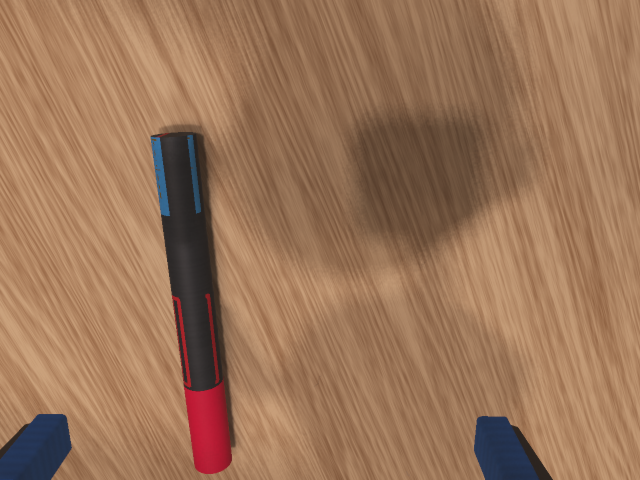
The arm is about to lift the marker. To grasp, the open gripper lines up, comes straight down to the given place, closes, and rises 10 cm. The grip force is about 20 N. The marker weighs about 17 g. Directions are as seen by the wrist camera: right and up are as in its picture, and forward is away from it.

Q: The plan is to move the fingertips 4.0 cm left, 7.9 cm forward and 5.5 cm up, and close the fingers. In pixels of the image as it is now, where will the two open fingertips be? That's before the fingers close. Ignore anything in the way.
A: [60, 193] and [295, 194]

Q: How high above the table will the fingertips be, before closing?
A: 1.9 cm

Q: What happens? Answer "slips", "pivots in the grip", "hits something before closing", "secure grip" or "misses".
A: misses
